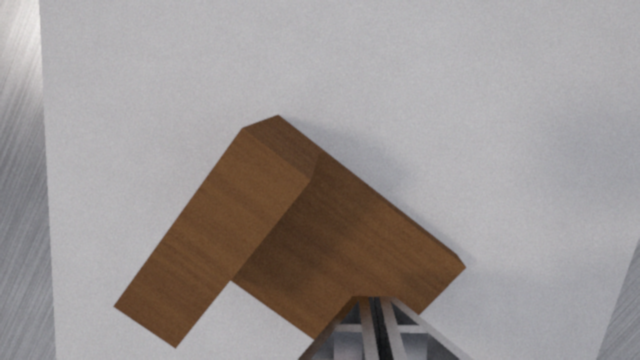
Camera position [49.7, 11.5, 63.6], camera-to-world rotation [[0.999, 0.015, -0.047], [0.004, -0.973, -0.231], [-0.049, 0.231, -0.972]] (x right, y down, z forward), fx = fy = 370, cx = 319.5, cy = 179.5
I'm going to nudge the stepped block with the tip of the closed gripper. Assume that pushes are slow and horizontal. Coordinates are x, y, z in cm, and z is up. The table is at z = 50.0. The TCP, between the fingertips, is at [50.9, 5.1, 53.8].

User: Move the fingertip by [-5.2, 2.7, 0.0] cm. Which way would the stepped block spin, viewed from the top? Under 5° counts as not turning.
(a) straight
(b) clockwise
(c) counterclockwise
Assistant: a

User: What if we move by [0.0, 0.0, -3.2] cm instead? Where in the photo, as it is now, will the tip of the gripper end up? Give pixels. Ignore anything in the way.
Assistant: [365, 264]
